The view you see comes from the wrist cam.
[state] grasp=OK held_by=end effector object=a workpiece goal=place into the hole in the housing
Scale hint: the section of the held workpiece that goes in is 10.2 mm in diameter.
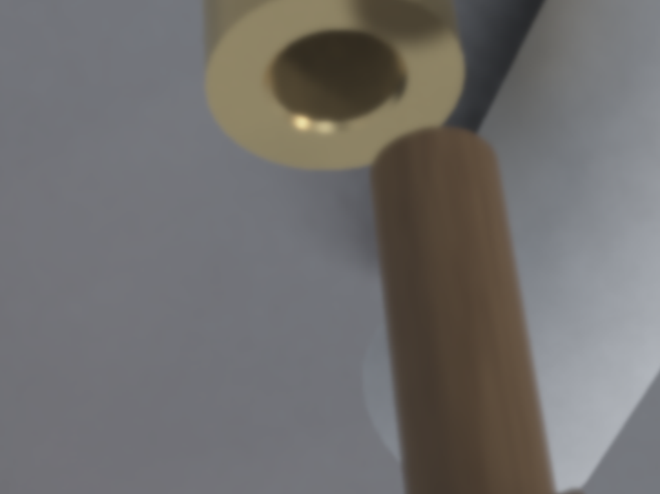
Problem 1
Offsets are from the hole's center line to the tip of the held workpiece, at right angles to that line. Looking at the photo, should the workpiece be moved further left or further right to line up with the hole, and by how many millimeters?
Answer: Further left, 7 mm

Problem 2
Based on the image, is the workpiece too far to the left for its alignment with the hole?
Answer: No

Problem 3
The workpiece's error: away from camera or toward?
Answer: Away from the camera.

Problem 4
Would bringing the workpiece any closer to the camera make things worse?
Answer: No

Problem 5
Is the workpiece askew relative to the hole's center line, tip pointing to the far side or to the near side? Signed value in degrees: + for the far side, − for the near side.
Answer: 0.0

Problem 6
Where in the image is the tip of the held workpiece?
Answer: (432, 162)

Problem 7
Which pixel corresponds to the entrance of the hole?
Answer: (335, 81)

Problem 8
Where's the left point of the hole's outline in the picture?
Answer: (270, 89)

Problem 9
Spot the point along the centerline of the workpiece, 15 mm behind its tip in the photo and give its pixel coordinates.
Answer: (454, 311)

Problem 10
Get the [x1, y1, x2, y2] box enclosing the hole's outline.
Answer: [270, 33, 400, 127]

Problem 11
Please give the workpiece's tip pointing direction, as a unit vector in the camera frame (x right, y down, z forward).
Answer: [-0.10, -0.67, 0.74]

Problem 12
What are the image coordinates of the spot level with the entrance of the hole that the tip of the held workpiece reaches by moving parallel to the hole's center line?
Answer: (421, 84)

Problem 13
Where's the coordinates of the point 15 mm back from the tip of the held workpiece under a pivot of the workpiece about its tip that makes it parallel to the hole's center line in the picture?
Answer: (454, 311)
